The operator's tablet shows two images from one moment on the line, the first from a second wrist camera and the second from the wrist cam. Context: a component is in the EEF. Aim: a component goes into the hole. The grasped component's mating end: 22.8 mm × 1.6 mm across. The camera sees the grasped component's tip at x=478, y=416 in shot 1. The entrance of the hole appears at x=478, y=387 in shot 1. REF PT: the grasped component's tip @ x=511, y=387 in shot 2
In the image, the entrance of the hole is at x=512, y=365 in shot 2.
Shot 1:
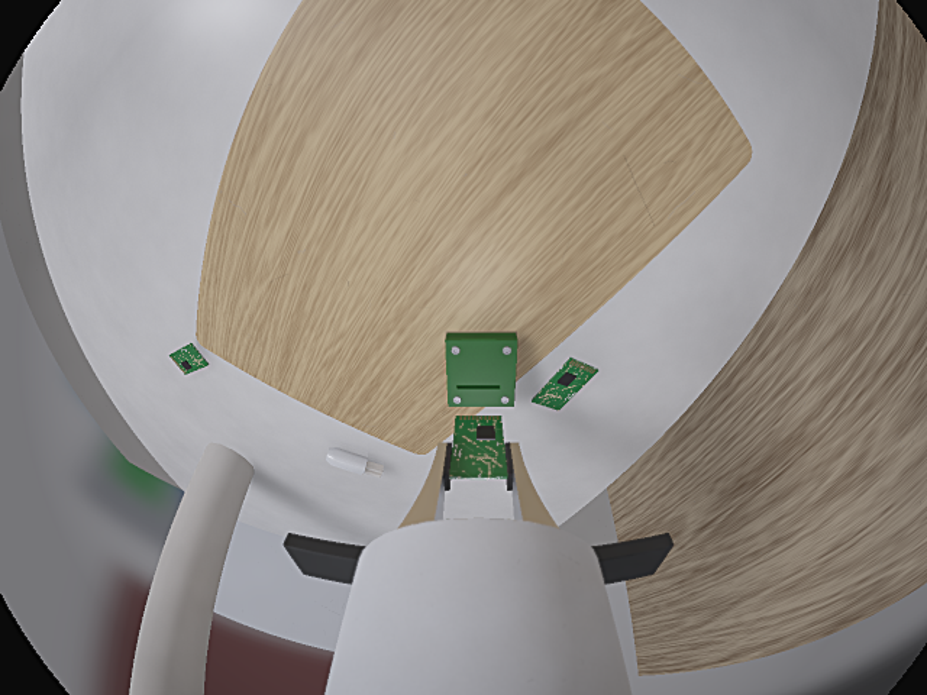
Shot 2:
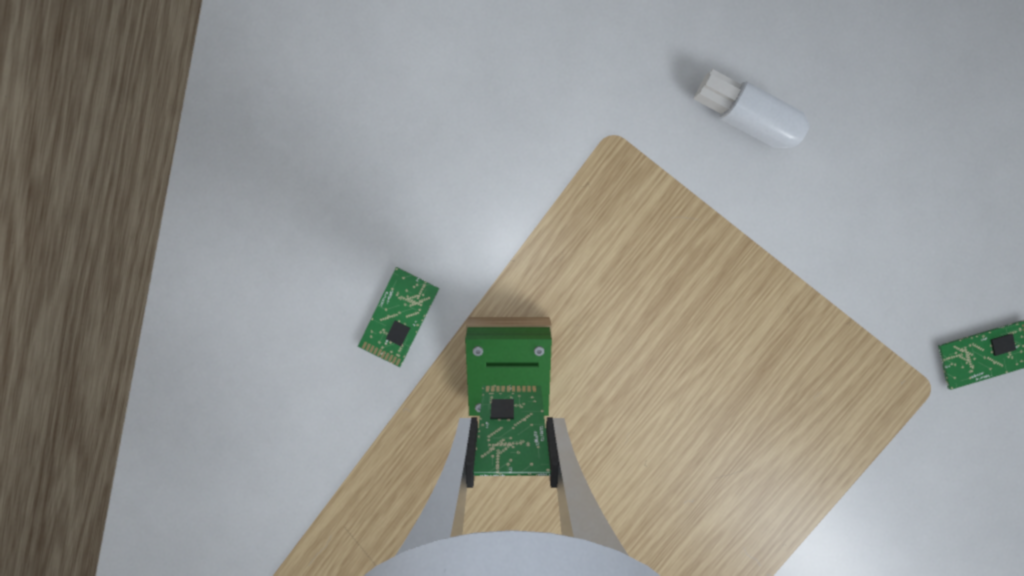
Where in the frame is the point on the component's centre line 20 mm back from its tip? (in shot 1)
x=478, y=441

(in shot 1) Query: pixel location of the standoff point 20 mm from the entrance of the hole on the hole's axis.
x=478, y=407

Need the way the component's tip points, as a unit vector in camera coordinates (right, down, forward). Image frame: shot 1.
[0.00, -0.38, 0.92]

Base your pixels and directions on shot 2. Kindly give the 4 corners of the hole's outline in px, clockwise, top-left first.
x=485, y=363, x=538, y=363, x=538, y=367, x=485, y=367

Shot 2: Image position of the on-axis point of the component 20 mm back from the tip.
x=511, y=421

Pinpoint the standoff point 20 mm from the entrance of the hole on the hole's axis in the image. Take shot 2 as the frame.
x=512, y=392

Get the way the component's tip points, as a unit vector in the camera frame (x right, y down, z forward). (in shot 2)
[0.00, -0.38, 0.92]

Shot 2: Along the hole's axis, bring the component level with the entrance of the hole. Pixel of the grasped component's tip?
x=511, y=357

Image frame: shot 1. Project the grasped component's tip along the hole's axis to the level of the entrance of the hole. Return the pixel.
x=478, y=393

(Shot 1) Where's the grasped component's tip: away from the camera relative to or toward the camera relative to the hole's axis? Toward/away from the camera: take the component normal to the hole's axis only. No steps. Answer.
Away

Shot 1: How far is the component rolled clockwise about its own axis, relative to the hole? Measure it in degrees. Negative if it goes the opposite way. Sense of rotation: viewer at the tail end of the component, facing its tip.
0

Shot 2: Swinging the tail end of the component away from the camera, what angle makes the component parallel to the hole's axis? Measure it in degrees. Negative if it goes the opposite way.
0
